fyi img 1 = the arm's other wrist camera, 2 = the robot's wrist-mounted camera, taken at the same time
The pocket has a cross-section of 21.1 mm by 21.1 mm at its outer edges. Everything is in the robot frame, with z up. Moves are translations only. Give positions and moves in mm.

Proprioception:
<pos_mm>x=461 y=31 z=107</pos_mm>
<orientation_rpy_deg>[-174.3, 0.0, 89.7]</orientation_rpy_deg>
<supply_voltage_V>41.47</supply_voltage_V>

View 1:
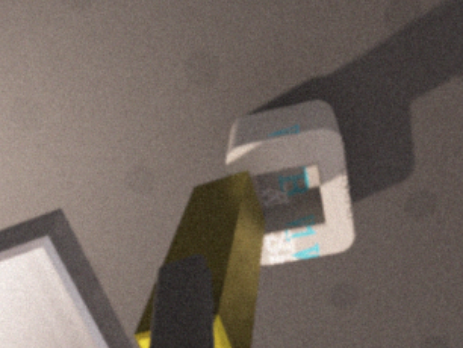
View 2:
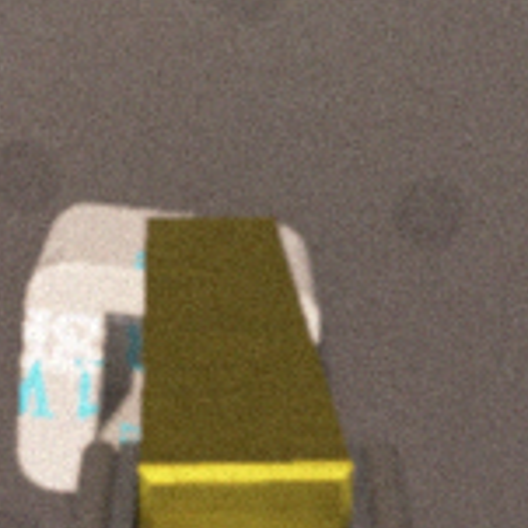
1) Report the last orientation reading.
[-174.3, 0.0, 89.7]
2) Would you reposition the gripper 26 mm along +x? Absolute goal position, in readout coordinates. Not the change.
x=487 y=31 z=107
